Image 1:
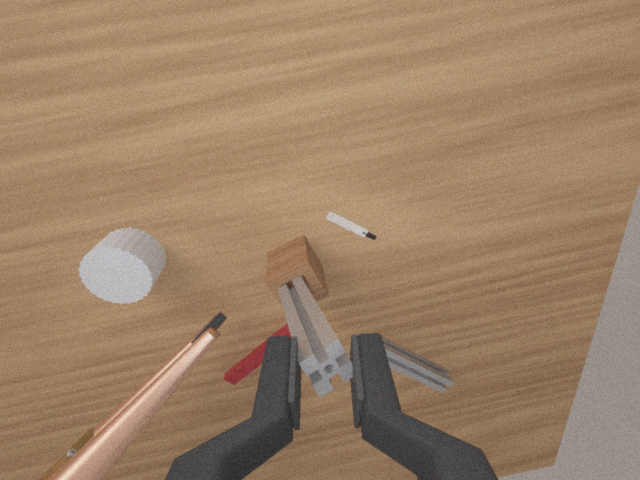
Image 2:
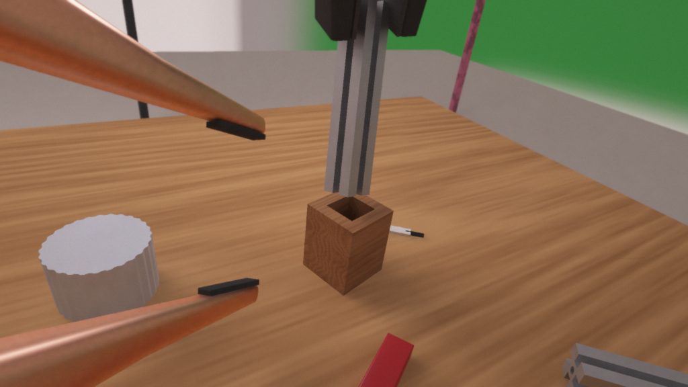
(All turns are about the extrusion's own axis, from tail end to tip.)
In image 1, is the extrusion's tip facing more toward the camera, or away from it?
away
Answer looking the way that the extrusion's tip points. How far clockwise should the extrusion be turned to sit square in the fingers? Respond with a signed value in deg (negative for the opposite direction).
26
